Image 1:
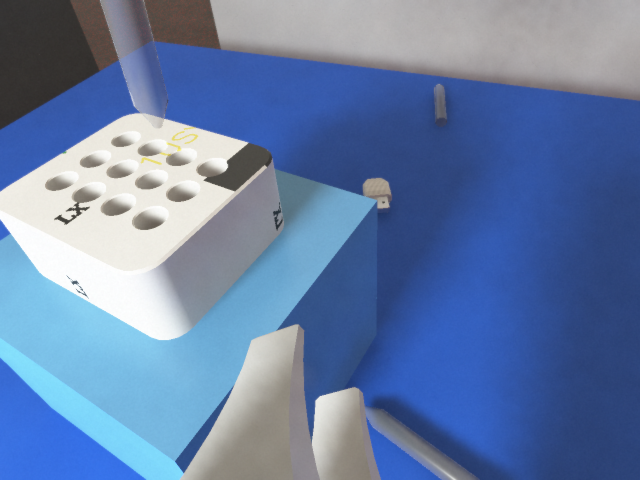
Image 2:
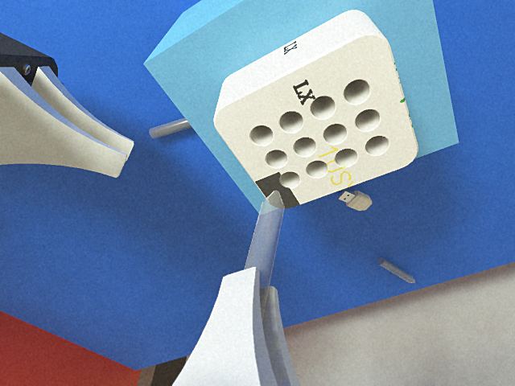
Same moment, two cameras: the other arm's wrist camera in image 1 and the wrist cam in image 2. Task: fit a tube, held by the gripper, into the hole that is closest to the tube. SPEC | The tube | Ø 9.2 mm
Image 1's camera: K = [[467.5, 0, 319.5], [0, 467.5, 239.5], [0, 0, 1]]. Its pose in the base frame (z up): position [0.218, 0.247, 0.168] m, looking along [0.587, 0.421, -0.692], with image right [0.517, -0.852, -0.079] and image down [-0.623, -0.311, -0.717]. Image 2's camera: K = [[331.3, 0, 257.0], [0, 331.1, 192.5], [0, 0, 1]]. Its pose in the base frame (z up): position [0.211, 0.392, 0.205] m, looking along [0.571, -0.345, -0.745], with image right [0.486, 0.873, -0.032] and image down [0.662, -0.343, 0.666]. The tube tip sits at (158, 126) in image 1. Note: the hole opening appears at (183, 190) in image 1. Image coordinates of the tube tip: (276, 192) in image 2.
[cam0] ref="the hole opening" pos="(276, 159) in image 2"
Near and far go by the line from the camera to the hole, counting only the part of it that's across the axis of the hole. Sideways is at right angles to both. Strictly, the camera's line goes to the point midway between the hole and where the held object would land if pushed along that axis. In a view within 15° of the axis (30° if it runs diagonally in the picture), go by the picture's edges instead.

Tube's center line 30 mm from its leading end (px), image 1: (128, 21)
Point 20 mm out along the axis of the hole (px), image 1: (163, 136)
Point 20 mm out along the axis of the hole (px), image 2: (277, 187)
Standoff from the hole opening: 24 mm
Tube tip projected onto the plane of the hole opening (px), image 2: (275, 158)
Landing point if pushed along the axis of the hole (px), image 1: (181, 192)

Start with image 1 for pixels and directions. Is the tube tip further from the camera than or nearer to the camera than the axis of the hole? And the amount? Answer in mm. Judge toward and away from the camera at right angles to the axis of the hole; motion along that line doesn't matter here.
0 mm

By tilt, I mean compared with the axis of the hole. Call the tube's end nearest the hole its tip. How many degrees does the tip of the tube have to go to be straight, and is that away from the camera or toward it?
9°, toward the camera

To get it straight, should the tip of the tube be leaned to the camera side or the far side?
Lean it 9° to the camera side.

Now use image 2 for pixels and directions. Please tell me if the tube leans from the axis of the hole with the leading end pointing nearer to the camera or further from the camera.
Nearer

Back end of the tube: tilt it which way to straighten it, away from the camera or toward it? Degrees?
Toward the camera, 2°

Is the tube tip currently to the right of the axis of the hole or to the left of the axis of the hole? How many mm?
0 mm
